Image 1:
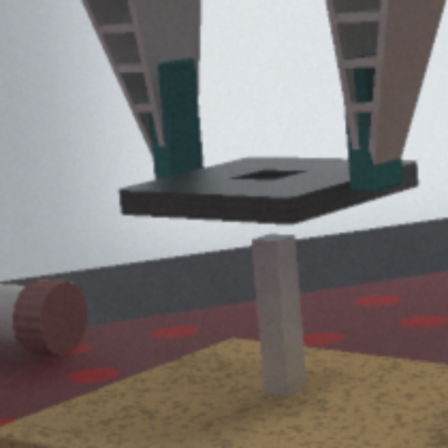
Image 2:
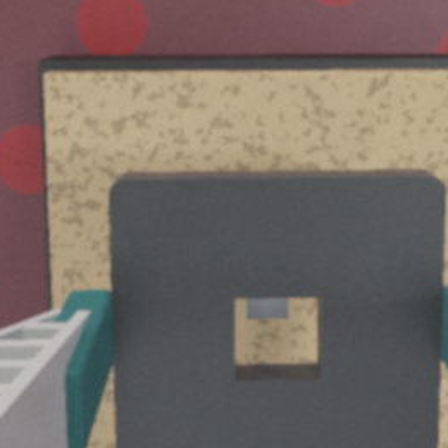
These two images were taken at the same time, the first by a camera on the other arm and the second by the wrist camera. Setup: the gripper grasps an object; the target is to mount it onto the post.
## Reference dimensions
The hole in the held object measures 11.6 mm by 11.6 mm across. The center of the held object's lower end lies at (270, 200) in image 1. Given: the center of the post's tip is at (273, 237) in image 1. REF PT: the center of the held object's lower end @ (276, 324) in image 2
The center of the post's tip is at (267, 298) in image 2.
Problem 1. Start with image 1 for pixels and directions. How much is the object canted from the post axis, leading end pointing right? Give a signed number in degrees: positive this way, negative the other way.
0

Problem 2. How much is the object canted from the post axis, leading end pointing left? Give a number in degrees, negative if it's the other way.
0

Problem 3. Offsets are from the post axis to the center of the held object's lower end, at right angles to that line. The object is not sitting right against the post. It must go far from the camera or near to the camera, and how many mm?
Far from the camera, by 1 mm.

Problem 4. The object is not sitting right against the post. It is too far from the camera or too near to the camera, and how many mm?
Too near to the camera, by 1 mm.

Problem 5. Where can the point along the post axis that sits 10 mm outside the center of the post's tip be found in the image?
(269, 189)

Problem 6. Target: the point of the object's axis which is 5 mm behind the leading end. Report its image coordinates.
(268, 176)

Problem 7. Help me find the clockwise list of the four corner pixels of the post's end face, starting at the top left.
(251, 239), (270, 233), (294, 235), (275, 241)

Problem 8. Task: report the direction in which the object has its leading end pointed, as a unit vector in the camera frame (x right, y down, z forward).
[0.09, 0.99, 0.11]

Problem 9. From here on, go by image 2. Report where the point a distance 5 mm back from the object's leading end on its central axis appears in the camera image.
(278, 338)

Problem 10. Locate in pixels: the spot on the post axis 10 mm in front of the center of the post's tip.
(270, 324)

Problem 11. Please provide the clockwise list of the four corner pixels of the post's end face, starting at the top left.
(246, 278), (288, 278), (288, 318), (246, 319)

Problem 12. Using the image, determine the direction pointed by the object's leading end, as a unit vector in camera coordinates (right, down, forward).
[-0.03, -0.15, 0.99]

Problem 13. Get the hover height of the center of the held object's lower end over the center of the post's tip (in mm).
8

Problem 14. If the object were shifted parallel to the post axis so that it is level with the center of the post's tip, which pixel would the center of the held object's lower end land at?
(273, 304)

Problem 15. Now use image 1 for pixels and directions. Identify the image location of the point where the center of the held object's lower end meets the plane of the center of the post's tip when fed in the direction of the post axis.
(273, 238)
